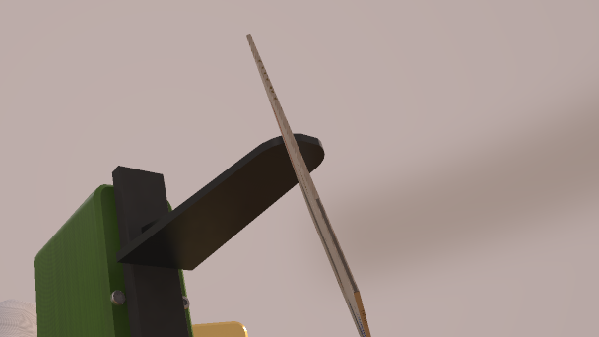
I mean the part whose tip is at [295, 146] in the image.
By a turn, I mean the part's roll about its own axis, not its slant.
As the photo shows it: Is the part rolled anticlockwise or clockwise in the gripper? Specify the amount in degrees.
anticlockwise, 6 degrees

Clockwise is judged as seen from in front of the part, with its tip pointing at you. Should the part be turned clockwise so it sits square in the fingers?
yes

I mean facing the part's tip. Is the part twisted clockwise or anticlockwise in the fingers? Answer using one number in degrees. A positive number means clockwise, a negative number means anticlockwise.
-6

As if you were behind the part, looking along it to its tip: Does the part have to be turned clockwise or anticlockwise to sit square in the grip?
anticlockwise
